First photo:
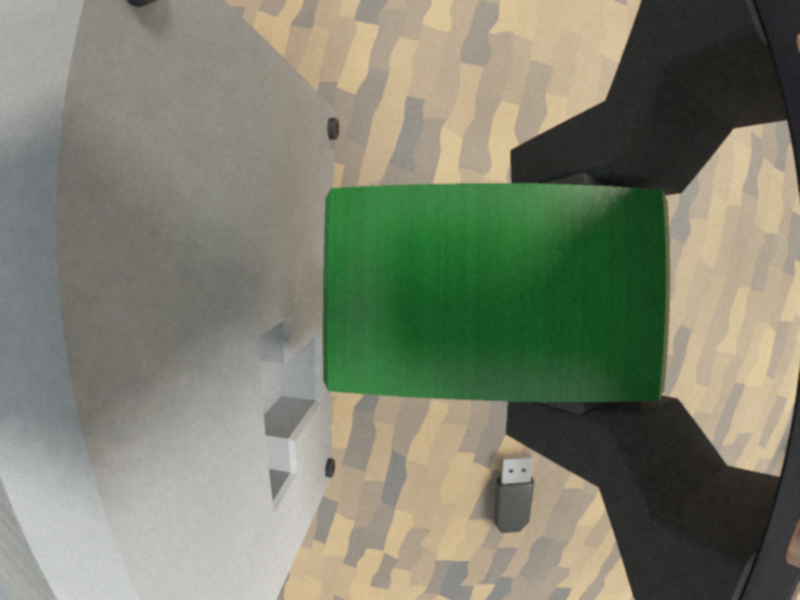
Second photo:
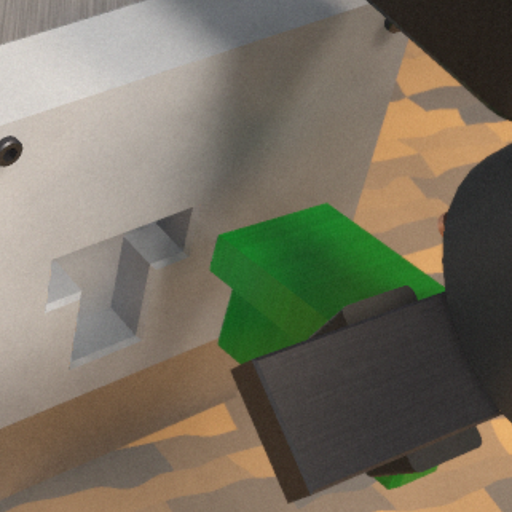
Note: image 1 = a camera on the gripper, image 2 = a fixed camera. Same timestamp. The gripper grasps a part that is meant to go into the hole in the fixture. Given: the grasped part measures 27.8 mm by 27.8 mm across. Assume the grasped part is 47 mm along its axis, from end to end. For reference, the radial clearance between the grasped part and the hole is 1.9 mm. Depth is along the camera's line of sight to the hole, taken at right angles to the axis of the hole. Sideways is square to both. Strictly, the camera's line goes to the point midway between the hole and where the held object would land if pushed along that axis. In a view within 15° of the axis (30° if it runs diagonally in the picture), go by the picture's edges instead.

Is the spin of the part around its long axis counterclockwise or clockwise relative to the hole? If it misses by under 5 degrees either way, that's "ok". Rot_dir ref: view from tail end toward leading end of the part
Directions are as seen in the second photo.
Clockwise

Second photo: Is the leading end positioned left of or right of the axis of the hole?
Right

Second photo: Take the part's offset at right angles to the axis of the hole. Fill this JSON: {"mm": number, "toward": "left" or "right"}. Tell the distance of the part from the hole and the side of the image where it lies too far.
{"mm": 21.4, "toward": "right"}

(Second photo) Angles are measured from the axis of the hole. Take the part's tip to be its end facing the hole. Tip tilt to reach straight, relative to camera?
2.5° toward the camera.

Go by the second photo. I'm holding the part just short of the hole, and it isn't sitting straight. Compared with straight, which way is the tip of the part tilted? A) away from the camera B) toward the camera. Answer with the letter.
A
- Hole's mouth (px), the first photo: (297,395)
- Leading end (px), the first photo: (350,290)
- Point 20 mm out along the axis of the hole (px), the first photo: (398,405)
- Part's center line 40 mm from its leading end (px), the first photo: (596,293)
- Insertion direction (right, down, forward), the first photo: [-0.99, -0.06, 0.09]
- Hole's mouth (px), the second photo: (116,295)
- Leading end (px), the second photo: (252,275)
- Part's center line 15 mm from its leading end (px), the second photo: (307,319)
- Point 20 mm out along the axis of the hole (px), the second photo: (178,364)
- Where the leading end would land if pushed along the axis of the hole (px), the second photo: (214,238)
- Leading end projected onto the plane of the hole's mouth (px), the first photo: (284,286)

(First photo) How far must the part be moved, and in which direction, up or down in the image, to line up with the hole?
19.7 mm down

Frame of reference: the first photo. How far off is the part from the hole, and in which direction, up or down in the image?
19.7 mm up
